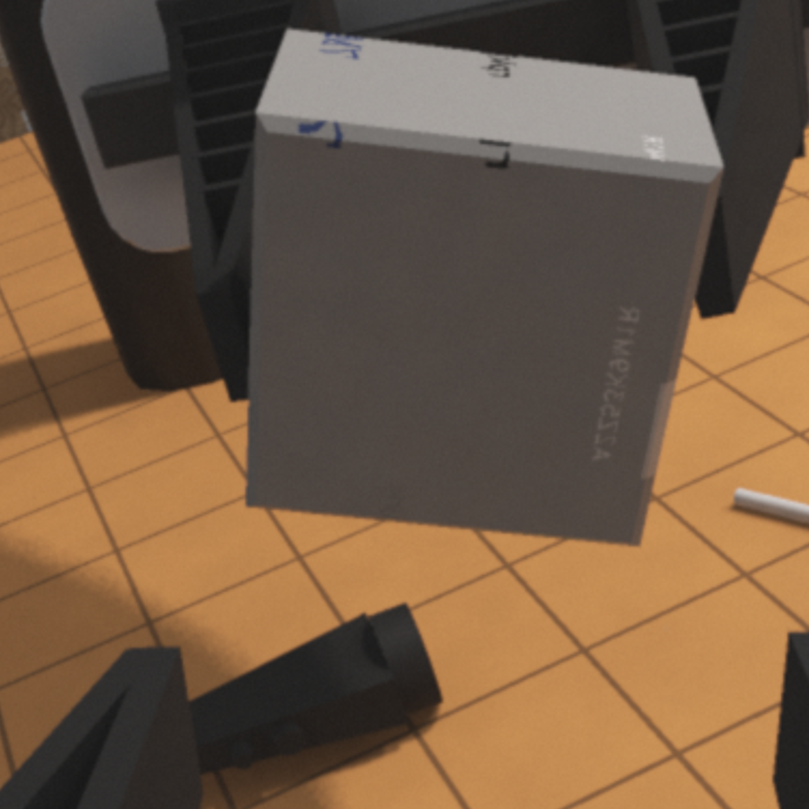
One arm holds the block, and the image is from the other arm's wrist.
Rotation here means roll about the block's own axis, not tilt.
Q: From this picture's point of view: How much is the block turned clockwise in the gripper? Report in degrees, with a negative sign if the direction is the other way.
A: 18

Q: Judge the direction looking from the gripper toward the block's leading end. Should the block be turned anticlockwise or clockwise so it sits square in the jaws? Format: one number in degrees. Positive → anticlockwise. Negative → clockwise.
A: -18

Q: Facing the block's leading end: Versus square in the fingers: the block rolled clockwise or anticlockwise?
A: Clockwise
